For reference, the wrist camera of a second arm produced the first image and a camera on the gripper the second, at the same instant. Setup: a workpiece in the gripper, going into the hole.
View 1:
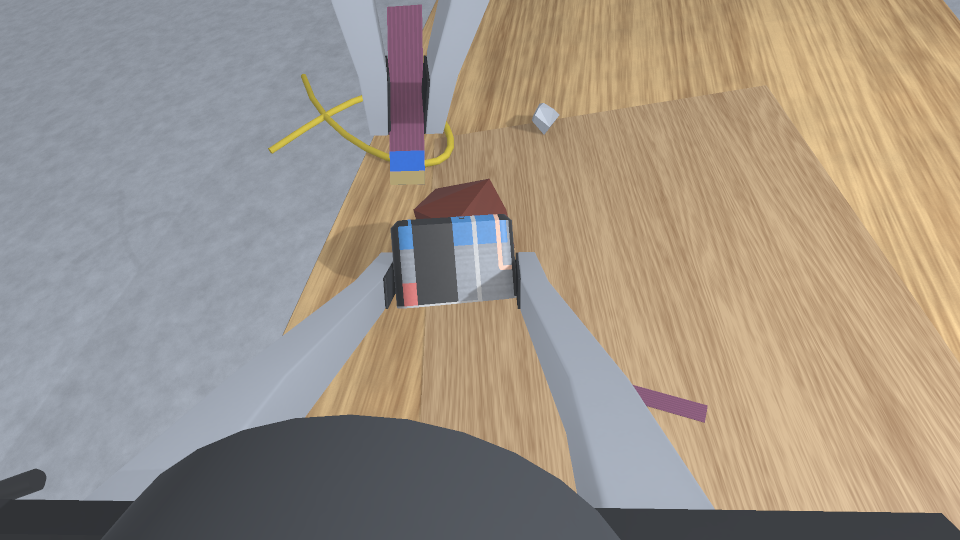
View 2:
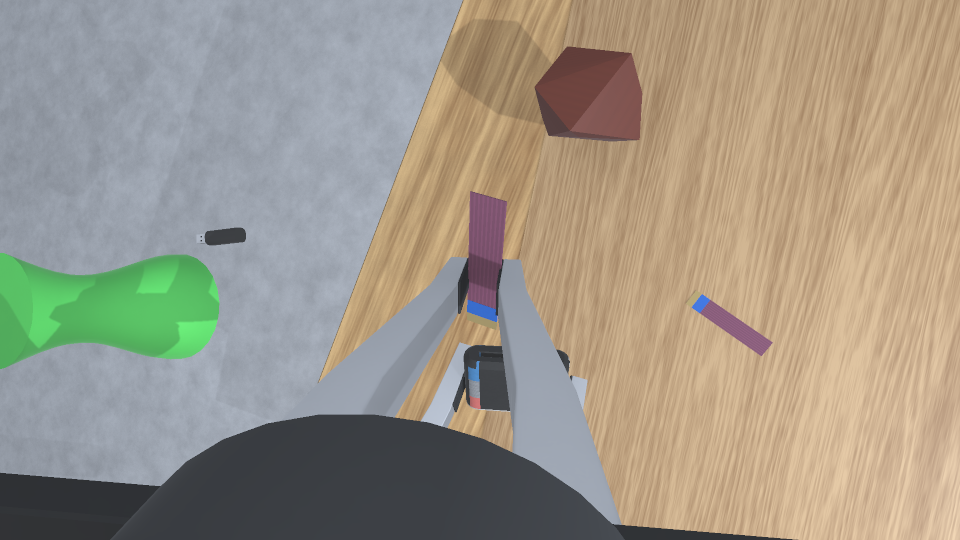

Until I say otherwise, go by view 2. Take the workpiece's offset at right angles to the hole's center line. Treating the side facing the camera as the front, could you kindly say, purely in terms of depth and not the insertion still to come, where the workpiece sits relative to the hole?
Behind it
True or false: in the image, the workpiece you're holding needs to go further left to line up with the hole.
False
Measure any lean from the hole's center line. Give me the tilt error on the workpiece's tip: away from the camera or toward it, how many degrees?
Away from the camera, 3°
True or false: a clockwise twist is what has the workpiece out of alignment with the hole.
True
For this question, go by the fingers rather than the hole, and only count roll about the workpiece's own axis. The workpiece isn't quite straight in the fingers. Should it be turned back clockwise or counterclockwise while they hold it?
It should be turned back counterclockwise, 18 degrees.
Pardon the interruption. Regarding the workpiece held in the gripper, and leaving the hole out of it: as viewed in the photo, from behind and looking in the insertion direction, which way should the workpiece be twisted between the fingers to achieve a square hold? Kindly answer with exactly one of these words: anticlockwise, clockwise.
anticlockwise
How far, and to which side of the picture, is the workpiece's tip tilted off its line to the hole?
3° to the left
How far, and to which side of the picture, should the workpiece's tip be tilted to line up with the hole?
3° to the right
